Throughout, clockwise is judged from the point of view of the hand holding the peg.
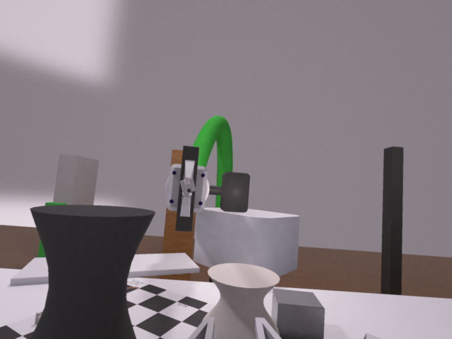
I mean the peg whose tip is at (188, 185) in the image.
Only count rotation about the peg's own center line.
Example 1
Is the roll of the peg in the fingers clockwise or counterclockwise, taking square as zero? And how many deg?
clockwise, 19°
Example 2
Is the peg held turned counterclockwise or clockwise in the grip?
clockwise
